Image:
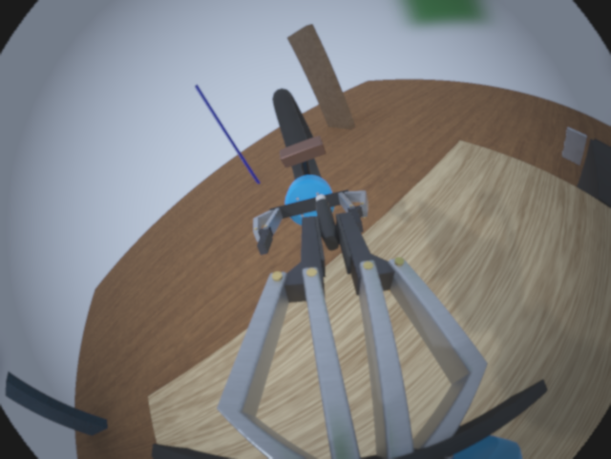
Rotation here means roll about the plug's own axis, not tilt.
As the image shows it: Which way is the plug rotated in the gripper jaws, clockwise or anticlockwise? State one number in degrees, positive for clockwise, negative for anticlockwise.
-18
